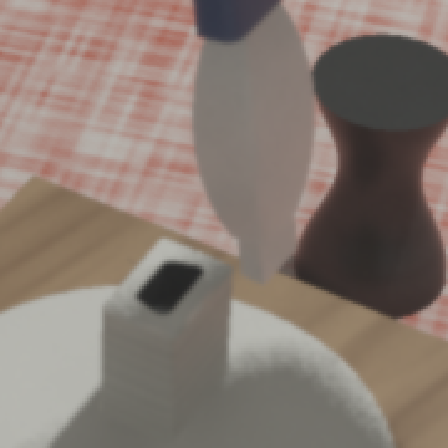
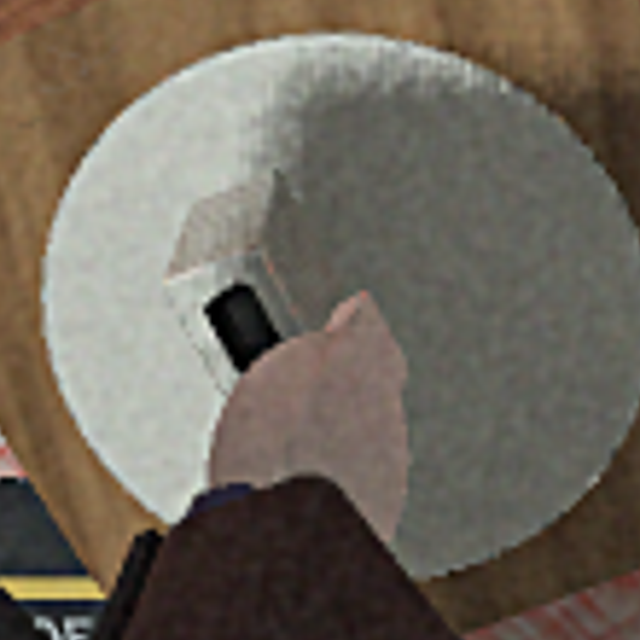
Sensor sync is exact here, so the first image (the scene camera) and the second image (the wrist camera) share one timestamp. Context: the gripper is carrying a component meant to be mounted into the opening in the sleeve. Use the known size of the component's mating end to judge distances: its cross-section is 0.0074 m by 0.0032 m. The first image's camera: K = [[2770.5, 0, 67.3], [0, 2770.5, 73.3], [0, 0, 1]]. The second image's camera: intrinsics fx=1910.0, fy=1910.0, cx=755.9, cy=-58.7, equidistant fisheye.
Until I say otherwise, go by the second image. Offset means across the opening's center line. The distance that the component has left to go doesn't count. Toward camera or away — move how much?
6.6 mm away from the camera.

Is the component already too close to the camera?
Yes

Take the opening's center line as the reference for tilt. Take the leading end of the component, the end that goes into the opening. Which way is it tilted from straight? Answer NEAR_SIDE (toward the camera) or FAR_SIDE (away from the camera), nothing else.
NEAR_SIDE

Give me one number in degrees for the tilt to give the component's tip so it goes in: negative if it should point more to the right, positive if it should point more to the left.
+9°

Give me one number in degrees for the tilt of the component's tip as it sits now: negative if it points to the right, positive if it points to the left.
-9°

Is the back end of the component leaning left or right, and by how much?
Left, 9°

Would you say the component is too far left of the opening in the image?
No

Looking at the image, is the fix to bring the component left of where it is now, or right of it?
The fix is to bring it left.

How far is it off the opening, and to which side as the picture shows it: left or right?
9.3 mm to the right
